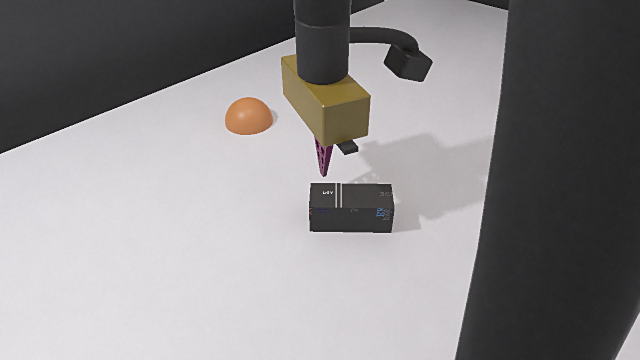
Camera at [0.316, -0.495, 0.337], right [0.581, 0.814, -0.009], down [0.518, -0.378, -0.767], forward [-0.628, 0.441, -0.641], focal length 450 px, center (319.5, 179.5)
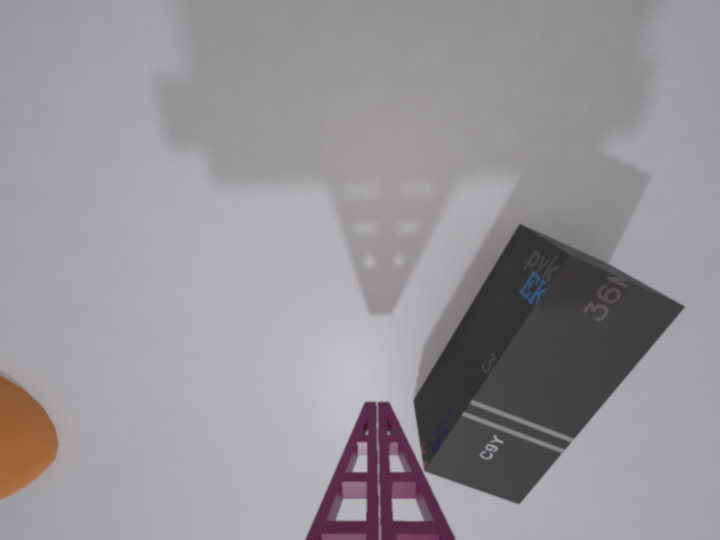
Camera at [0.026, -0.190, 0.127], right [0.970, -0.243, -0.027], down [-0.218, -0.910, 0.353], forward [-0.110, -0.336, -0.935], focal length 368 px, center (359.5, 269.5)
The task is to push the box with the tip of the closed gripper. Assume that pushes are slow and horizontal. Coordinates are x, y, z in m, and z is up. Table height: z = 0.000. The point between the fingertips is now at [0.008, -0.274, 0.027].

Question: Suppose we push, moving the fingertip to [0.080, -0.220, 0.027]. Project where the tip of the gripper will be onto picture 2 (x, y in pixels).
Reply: [595, 196]

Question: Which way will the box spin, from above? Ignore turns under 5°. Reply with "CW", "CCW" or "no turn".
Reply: no turn
